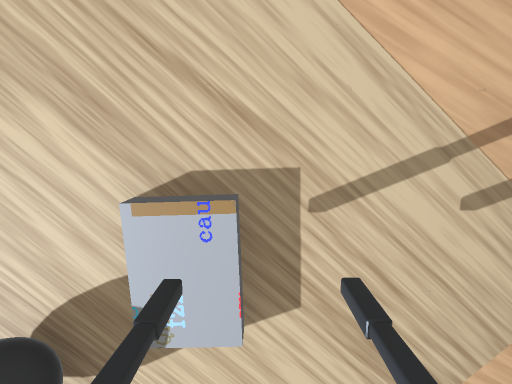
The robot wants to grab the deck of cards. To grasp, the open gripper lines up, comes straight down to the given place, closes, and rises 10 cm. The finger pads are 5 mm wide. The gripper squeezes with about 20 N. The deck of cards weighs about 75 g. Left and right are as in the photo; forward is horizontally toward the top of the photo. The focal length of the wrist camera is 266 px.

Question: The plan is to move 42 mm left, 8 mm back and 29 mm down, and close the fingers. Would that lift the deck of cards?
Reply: Yes.

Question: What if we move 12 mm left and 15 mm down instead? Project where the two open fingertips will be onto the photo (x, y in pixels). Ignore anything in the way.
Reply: (169, 271) and (310, 270)

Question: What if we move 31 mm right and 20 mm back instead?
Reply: (247, 324) and (402, 323)

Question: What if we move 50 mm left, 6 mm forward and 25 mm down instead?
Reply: (108, 253) and (240, 252)

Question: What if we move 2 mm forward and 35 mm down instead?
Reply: (198, 253) and (323, 252)
